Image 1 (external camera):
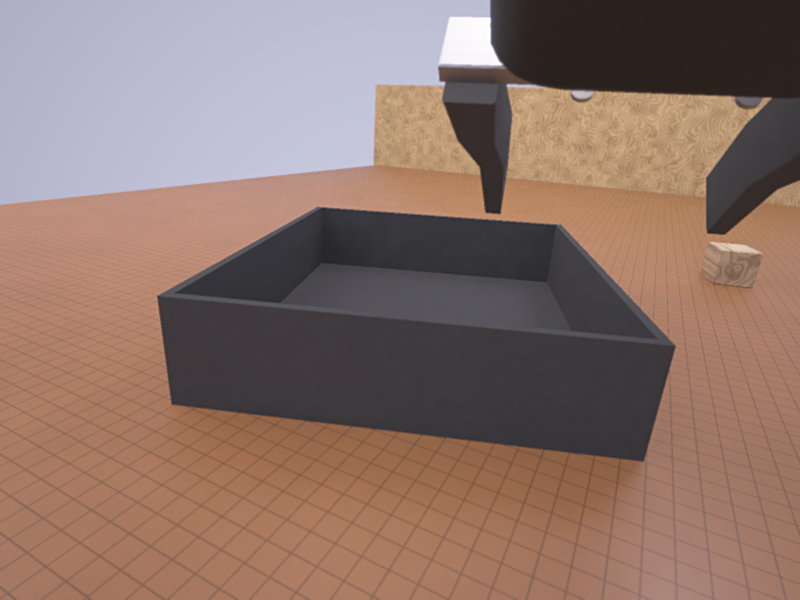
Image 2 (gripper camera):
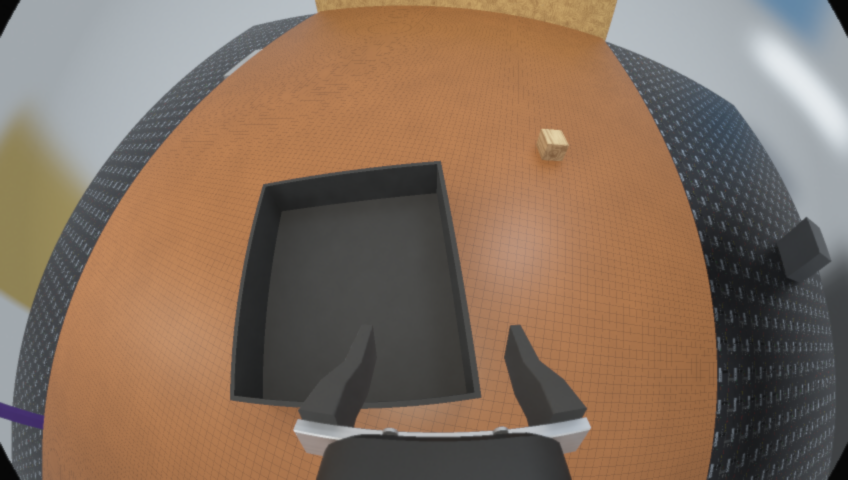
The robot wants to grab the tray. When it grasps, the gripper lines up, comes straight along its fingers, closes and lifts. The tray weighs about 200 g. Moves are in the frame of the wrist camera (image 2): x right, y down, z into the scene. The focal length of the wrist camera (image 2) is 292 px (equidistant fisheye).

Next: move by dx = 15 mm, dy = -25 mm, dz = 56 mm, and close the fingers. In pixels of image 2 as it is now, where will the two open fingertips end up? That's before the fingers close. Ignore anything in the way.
(410, 280) and (507, 279)

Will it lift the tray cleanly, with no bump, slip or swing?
No.

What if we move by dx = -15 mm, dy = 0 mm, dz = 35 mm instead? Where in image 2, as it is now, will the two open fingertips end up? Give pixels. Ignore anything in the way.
(360, 322) and (467, 324)

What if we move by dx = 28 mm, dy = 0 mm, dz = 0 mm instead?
(429, 343) and (555, 338)

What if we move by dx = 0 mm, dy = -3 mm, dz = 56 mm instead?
(388, 310) and (485, 311)

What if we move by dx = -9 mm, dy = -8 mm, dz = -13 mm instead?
(350, 334) and (496, 336)
